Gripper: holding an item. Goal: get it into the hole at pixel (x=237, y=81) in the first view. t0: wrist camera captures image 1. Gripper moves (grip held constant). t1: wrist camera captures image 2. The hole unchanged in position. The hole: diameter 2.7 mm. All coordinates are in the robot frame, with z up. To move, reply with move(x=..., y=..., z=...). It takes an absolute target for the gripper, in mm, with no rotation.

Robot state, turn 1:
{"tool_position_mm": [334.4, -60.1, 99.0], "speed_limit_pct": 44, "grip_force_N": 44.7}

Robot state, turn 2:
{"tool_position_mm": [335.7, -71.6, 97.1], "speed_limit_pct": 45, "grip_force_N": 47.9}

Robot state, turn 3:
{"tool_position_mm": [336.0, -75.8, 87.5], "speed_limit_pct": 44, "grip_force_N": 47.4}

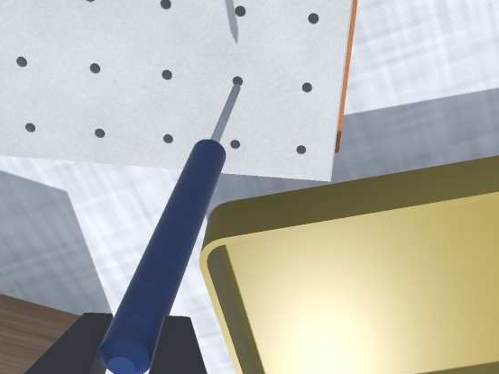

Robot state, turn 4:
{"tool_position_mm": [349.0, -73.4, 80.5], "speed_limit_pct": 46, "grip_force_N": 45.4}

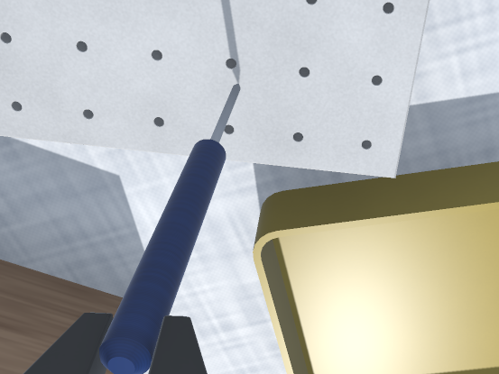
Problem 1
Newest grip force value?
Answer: 45.4 N
